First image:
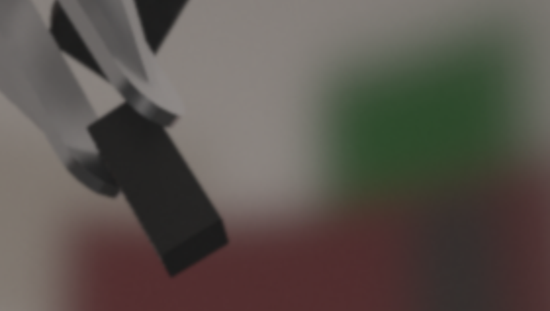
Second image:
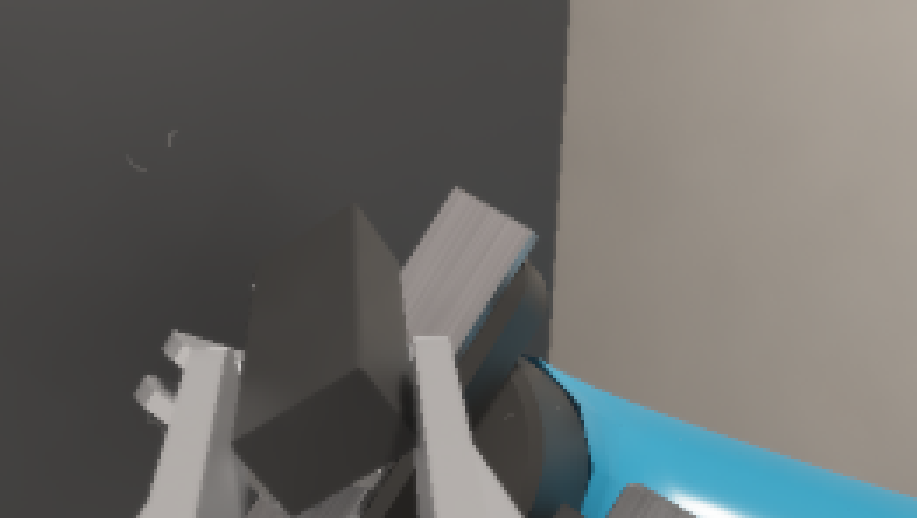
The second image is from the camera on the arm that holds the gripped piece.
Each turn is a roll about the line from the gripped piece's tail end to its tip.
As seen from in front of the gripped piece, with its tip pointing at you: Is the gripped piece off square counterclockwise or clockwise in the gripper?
Clockwise

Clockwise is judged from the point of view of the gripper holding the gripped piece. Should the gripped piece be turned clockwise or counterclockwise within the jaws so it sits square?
Clockwise

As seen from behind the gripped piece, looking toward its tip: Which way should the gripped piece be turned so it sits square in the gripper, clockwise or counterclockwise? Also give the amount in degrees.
31.0° clockwise
